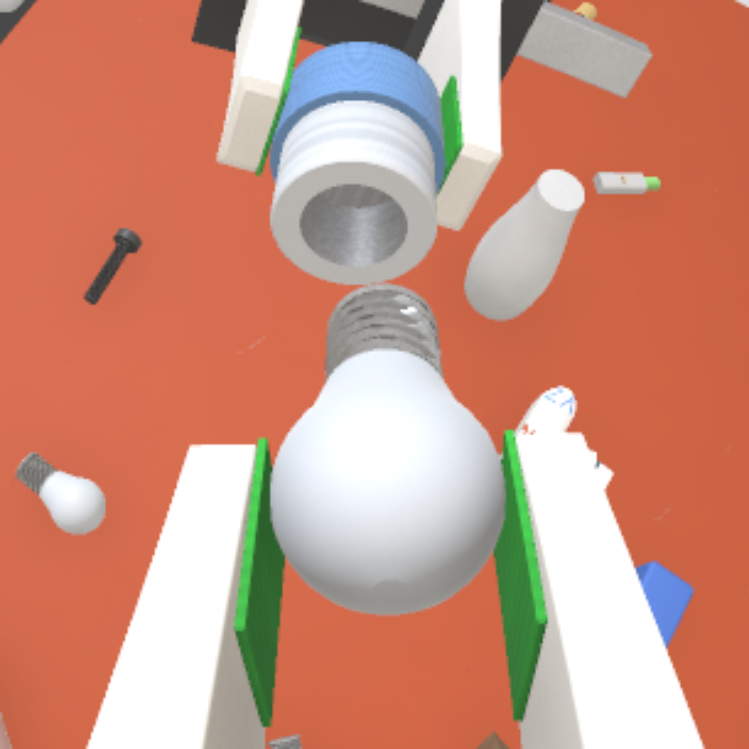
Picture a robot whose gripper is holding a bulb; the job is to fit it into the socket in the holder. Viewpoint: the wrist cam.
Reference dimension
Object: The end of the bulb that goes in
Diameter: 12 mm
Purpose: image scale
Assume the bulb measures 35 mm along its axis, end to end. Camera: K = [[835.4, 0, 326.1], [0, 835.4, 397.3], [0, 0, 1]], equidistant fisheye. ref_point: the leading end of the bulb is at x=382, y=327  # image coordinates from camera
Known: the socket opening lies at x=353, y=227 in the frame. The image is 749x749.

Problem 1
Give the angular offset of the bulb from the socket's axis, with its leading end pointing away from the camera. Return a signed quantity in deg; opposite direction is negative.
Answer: 11

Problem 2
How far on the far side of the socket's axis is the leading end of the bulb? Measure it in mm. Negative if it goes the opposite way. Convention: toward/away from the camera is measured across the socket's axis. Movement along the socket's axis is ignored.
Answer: -0.4
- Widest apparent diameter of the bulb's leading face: 106 px
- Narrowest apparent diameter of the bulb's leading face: 86 px
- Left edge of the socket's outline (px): x=299, y=225
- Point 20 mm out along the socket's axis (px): x=346, y=348
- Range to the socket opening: 10.3 cm
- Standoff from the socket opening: 17.0 mm
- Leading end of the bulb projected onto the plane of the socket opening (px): x=384, y=226
